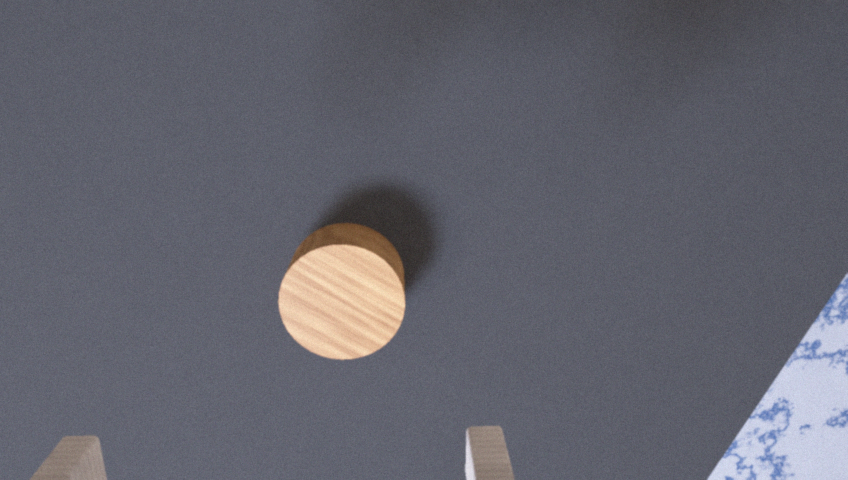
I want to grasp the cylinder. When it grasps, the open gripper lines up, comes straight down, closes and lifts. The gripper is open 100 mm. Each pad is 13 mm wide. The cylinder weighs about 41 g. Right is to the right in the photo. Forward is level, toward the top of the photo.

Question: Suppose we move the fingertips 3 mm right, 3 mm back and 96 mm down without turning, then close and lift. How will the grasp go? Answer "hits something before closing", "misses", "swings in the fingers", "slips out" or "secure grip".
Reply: misses
